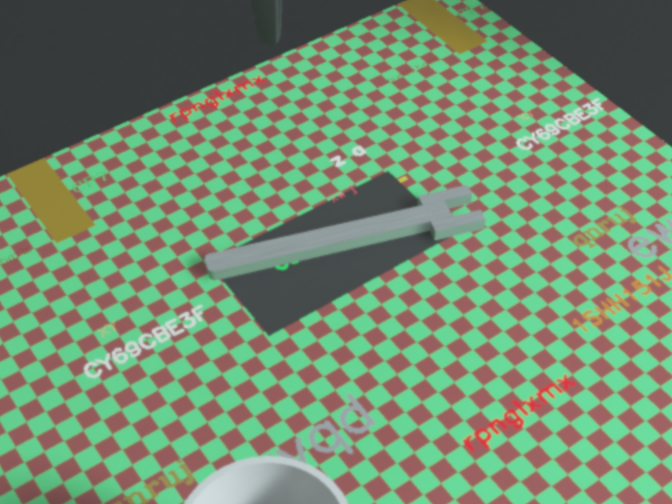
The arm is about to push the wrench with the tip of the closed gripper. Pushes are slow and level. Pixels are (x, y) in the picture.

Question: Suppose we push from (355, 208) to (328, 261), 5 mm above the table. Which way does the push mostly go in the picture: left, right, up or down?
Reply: down

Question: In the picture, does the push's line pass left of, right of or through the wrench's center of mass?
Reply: Left of it

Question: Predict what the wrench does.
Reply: It slides, and turns counterclockwise by about 10° (seen from above).
